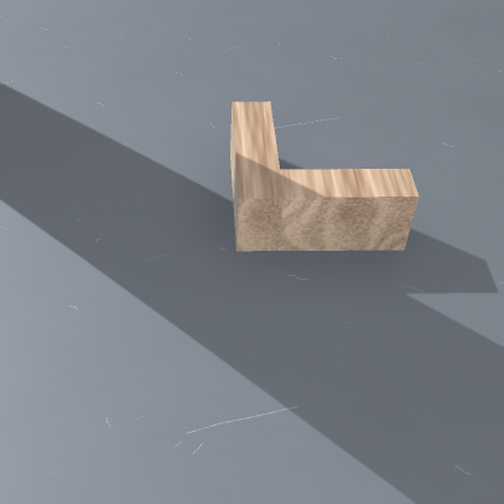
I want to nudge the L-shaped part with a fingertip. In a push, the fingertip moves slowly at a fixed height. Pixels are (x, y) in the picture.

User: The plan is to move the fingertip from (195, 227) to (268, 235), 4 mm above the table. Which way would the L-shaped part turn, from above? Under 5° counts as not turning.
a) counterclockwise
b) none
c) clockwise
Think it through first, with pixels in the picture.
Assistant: In the picture, it goes mostly right.
The center of mass is at (291, 188). Projected to the push's height, it's at (289, 207).
The push's line passes below the center of mass.
Pushing right, below the center of mass, turns it counterclockwise.
Answer: a
